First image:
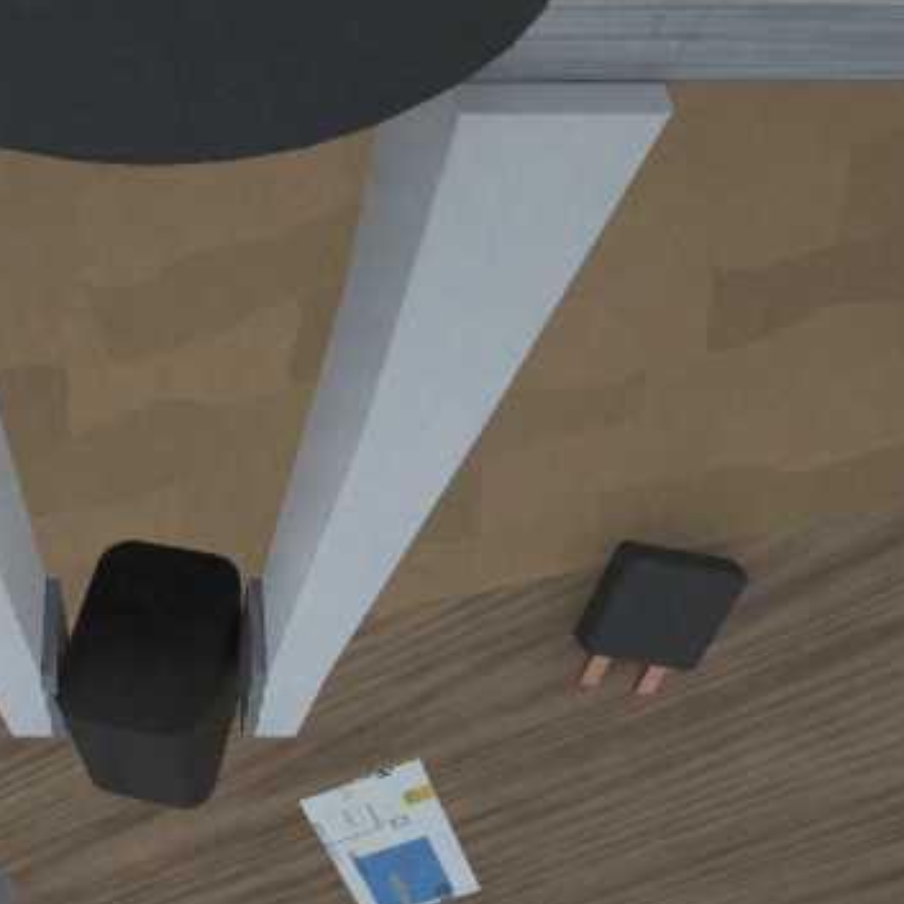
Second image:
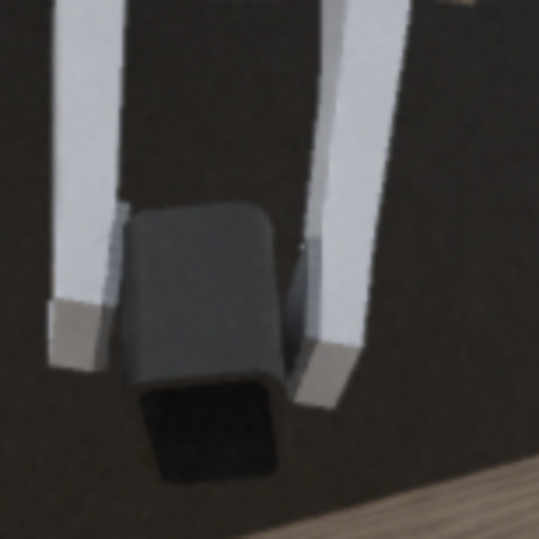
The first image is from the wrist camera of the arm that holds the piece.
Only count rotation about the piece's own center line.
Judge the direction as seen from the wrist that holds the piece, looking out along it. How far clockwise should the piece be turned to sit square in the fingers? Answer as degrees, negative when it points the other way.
-16.0

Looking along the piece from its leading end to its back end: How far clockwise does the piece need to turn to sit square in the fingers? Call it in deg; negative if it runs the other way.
16.0
